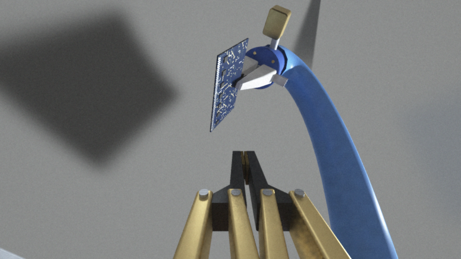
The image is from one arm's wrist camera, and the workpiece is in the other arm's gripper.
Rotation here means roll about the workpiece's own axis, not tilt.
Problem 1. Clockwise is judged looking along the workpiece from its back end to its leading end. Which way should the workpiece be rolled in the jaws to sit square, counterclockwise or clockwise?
counterclockwise
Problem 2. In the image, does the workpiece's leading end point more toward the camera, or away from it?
toward
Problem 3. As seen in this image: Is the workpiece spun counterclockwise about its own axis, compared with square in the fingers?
yes
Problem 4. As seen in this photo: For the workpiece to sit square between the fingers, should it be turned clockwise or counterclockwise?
clockwise
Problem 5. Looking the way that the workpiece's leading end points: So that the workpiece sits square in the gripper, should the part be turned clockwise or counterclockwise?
counterclockwise
